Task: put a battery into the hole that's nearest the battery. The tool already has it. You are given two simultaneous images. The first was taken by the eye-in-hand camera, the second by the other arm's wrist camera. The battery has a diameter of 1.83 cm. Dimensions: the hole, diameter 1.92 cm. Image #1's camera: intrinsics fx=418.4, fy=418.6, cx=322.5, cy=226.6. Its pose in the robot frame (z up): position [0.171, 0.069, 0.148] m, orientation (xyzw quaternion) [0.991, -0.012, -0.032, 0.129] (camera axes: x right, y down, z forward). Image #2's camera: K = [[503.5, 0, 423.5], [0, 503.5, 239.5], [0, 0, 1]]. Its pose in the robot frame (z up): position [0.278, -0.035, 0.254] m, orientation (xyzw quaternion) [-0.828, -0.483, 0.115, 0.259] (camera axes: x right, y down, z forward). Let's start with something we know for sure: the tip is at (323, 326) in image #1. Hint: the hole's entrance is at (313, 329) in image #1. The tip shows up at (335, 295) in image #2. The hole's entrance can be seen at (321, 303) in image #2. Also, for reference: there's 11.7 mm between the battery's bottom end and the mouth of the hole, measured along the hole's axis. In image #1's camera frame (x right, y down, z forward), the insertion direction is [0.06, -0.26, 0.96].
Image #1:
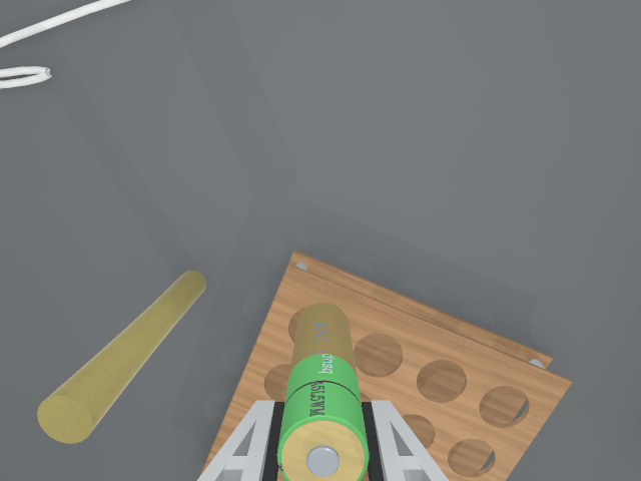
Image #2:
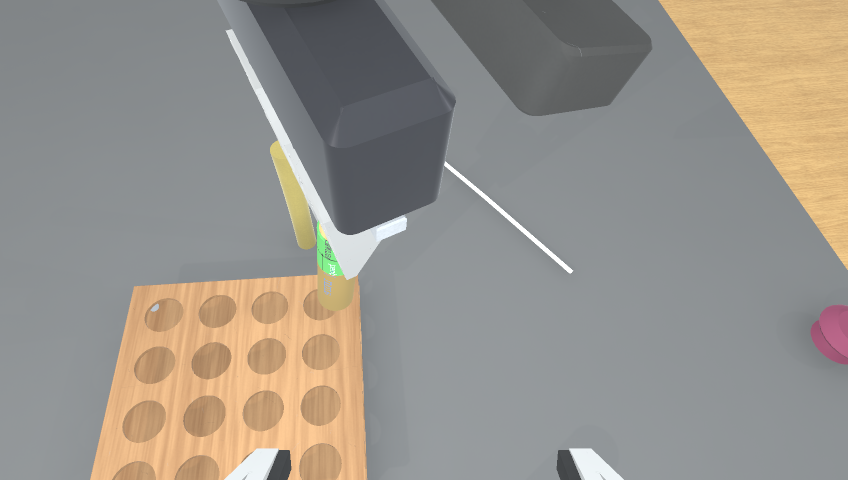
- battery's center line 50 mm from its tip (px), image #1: (323, 412)
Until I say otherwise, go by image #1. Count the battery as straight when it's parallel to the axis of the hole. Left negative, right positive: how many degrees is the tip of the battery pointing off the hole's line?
-3°
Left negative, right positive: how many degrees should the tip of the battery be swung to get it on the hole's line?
3°
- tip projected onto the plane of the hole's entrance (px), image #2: (337, 304)
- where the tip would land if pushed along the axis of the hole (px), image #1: (324, 311)
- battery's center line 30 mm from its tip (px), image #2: (337, 267)
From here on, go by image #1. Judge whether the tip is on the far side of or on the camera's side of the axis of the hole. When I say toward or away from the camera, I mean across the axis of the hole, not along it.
camera's side
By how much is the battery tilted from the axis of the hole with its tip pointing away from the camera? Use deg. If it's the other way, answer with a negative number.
6
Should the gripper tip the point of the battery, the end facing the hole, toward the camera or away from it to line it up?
Toward the camera
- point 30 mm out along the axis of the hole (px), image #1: (305, 376)
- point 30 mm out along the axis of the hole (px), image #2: (314, 277)
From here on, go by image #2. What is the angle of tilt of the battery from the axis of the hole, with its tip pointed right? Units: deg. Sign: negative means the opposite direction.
-6
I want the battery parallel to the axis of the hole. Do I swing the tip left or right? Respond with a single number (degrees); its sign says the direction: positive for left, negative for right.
-6
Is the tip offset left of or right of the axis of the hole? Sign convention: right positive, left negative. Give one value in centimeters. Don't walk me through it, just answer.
0.83
